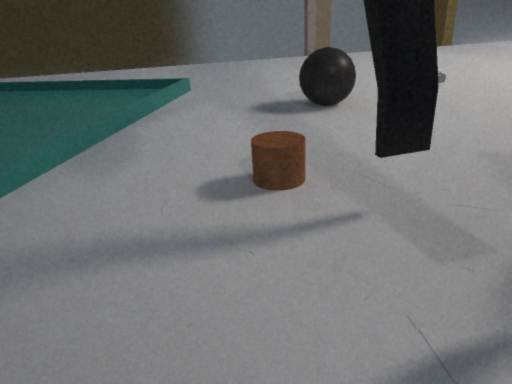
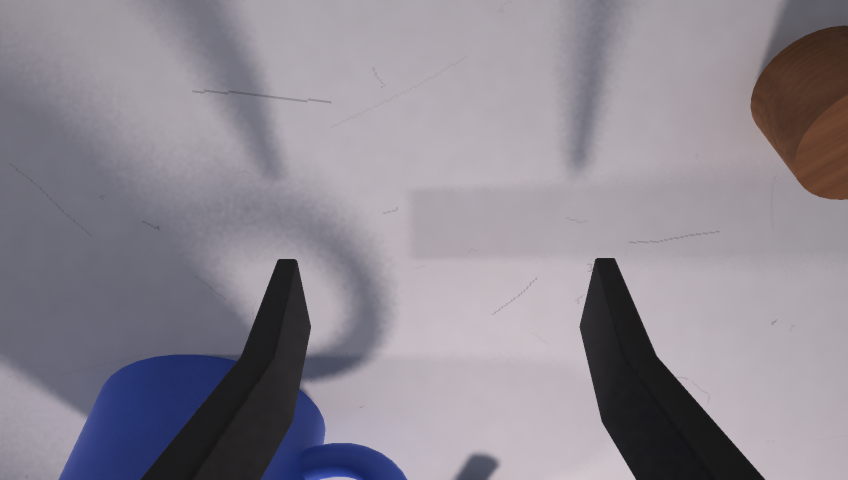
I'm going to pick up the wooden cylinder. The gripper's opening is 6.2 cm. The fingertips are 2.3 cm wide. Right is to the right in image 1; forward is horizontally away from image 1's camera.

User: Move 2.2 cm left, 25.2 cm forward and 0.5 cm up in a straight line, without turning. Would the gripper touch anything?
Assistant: Yes.
